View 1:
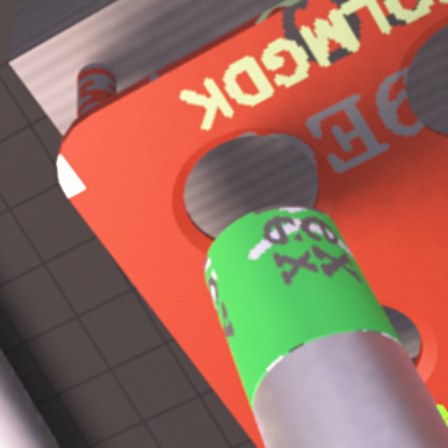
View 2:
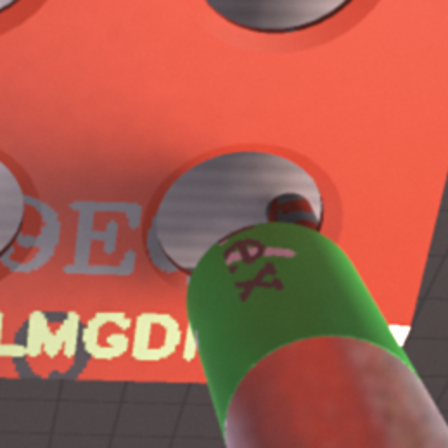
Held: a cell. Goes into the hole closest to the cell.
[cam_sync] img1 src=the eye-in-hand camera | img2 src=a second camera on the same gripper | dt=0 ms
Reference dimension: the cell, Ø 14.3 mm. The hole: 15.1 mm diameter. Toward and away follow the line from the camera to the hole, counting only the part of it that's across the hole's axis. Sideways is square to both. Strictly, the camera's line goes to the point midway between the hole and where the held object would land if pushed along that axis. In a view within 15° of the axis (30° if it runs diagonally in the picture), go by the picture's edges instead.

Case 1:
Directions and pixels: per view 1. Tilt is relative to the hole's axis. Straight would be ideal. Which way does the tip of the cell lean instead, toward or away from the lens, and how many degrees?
Toward the lens, 10°
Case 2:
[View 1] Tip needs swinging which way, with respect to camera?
Away from the camera.
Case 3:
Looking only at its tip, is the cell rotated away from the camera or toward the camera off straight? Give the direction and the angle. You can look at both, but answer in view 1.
Toward the camera, 10°
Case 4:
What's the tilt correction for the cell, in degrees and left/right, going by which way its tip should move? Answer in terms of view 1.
6° right
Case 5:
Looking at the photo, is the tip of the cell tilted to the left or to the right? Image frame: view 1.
To the left.
